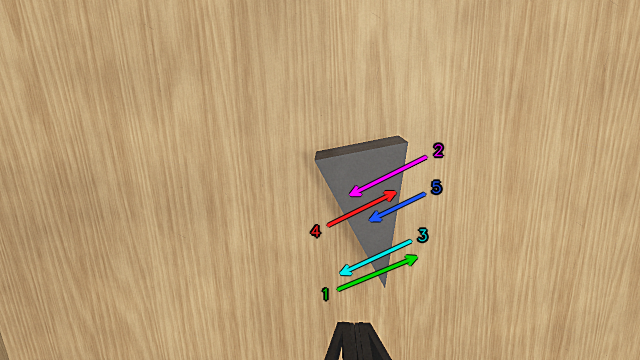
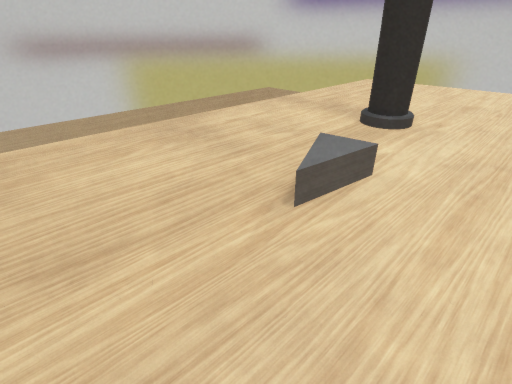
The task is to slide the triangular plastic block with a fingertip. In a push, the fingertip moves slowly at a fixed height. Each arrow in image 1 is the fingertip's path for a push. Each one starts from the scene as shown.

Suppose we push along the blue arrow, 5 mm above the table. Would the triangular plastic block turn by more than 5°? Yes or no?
Yes

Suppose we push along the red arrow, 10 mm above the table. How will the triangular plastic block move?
It slides, and turns counterclockwise by about 55° (seen from above).

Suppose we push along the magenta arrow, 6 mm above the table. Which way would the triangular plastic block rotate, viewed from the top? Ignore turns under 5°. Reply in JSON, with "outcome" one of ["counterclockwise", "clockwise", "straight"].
{"outcome": "counterclockwise"}

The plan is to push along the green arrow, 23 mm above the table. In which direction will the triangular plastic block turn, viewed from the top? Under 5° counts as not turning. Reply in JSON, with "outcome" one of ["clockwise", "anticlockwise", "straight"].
{"outcome": "anticlockwise"}
